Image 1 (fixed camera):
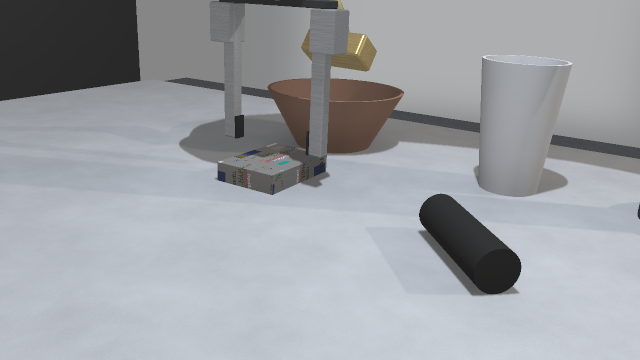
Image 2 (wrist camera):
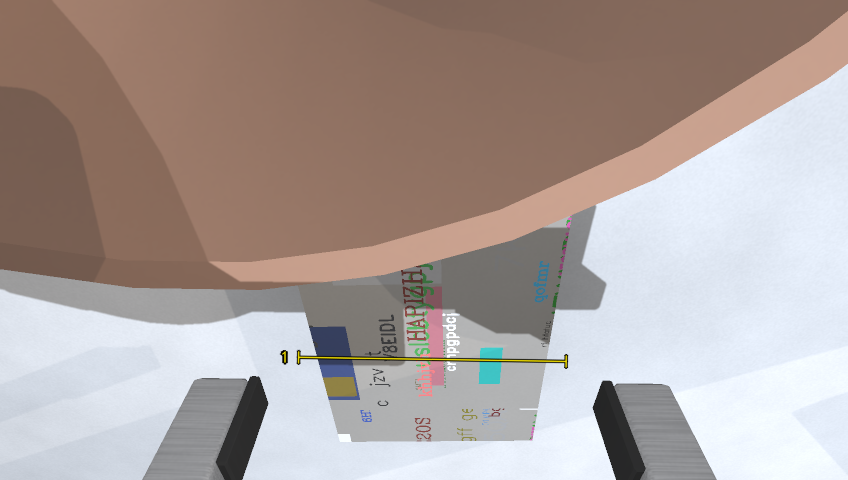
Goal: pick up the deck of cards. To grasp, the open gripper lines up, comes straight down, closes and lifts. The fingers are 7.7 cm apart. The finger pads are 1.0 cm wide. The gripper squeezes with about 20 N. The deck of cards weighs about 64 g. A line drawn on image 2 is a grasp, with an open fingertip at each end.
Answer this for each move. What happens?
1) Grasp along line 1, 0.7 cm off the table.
It's held firmly, and lifts cleanly.
